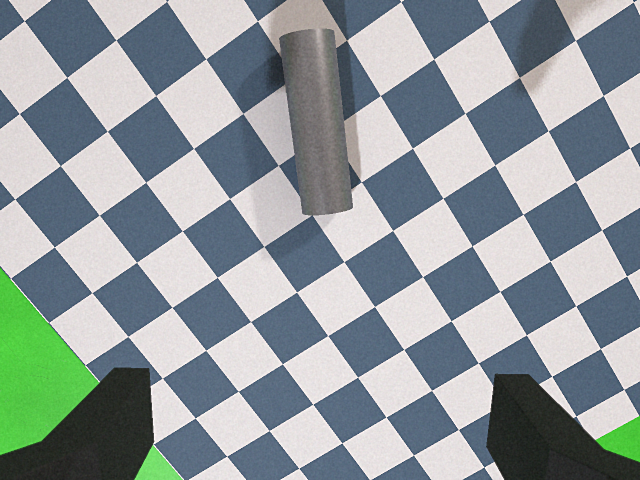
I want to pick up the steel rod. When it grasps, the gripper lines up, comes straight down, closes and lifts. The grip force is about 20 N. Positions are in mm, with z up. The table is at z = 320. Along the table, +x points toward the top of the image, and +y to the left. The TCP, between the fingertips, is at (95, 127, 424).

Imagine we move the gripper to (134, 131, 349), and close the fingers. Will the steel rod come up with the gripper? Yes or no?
No
